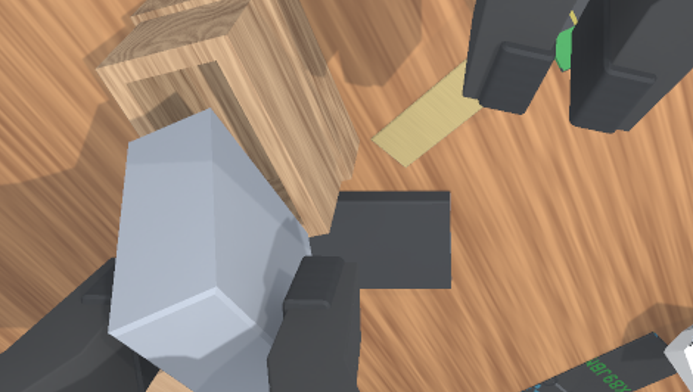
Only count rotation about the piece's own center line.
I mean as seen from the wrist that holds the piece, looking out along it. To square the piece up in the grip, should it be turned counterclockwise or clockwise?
clockwise
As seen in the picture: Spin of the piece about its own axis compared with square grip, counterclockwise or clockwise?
counterclockwise
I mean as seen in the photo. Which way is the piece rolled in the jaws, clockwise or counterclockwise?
counterclockwise
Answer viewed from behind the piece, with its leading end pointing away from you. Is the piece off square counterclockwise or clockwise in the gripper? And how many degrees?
counterclockwise, 18°
